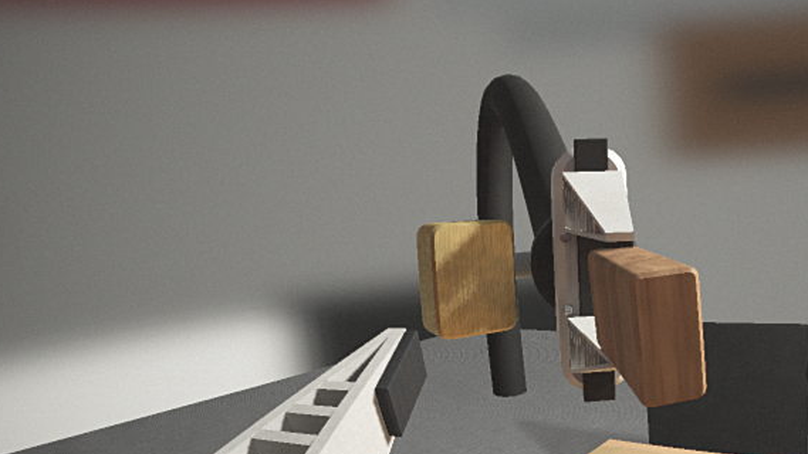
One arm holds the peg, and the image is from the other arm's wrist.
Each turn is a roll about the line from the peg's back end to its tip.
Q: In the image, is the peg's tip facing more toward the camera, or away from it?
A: toward
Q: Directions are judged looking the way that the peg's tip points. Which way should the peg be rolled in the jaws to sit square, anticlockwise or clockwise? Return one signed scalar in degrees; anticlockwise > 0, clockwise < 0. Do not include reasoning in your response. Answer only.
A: 4
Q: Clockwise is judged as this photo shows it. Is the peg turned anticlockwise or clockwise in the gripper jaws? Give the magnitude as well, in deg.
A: 4 degrees anticlockwise
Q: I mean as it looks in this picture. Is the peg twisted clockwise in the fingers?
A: no
